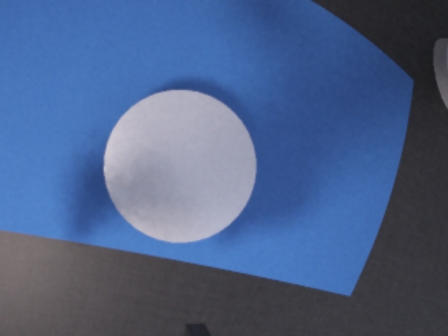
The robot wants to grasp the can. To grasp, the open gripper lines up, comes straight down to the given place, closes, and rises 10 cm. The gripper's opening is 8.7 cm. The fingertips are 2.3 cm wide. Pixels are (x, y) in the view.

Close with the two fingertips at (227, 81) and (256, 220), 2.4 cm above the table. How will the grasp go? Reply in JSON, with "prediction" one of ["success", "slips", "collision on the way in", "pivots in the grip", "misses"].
{"prediction": "slips"}
